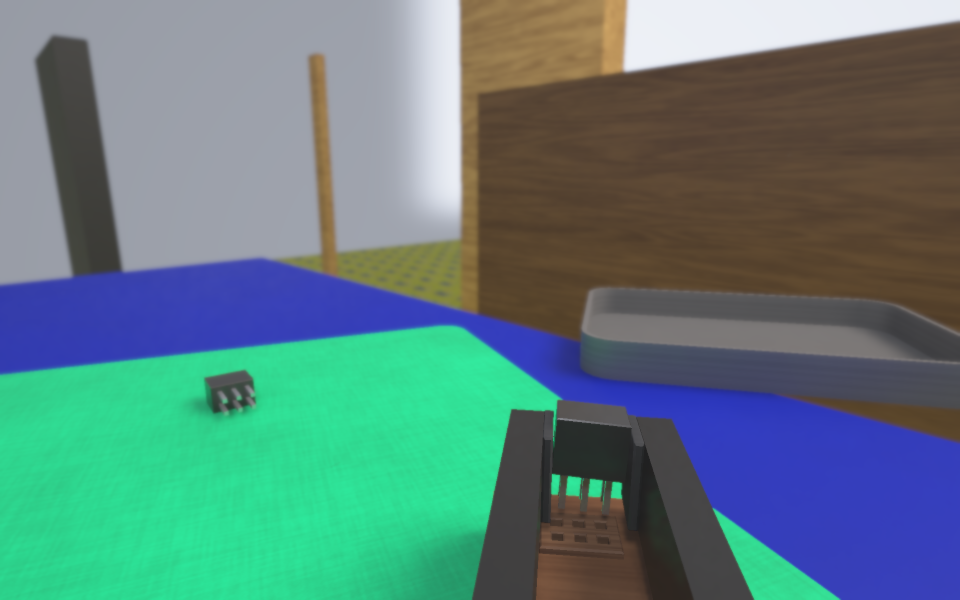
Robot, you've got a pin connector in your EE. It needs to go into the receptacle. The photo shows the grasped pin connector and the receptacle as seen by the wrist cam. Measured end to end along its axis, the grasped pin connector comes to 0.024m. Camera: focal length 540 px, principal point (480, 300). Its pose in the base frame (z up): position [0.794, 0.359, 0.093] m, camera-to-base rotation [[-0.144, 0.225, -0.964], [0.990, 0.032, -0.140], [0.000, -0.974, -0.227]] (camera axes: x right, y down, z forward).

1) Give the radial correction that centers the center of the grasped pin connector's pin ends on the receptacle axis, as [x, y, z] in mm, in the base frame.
[7.1, -0.9, 0.0]

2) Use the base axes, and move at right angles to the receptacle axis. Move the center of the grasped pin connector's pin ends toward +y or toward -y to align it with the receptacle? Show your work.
Move to the right ≈ -0.4 mm, along [0.06, 1.00, 0.00]
Move away from the viewer ≈ -7.1 mm, along [-1.00, 0.06, 0.00]
y: -0.4 × 1.0 + -7.1 × 0.06 = -0.8 mm
Answer: -y

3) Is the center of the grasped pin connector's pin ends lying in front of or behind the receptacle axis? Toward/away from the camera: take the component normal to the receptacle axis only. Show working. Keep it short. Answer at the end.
Tip at (582, 503), receptacle at (579, 530)
Gap along the axis ≈ 2.3 mm
Pushed straight in, it lands at (582, 512)
Its miss has a component of 18.6 px away from the viewer
Scale that way ≈ 2.62 px/mm
Offset = 18.6 / 2.62 = 7.1 mm
Answer: Behind

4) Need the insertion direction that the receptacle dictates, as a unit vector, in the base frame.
[0.00, 0.00, -1.00]

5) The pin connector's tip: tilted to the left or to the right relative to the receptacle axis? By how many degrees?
3° left

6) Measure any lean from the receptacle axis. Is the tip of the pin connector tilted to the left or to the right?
The tip is tilted to the left.

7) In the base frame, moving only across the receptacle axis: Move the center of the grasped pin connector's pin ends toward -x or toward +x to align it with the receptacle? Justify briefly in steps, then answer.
Move to the right ≈ -0.4 mm, along [0.06, 1.00, 0.00]
Move away from the viewer ≈ -7.1 mm, along [-1.00, 0.06, 0.00]
x: -0.4 × 0.06 + -7.1 × -1.0 = 7.1 mm
Answer: +x

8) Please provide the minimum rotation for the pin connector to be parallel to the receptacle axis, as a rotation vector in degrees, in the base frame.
[3, 1, 0]

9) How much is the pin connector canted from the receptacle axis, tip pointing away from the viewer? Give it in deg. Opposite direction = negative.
-1

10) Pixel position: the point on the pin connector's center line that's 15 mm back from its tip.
(588, 445)

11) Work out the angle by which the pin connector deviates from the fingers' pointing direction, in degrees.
91

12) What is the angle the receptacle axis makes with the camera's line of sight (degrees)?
54

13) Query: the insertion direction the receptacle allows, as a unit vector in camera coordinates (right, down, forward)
[0.00, 0.97, 0.23]

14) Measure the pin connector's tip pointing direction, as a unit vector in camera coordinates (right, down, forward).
[-0.06, 0.97, 0.22]

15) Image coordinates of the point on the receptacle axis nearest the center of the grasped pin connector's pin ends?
(579, 521)
